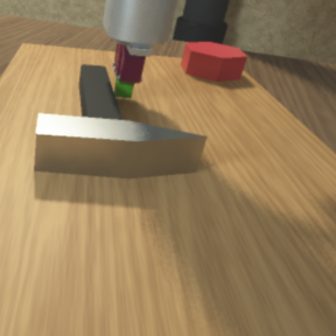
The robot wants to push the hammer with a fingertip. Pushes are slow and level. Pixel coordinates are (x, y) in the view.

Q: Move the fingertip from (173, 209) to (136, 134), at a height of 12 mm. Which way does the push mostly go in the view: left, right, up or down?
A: up

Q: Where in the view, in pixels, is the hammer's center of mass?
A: (101, 142)

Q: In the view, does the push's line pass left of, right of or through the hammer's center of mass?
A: Right of it

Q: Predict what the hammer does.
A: It slides, and turns counterclockwise by about 45° (seen from above).
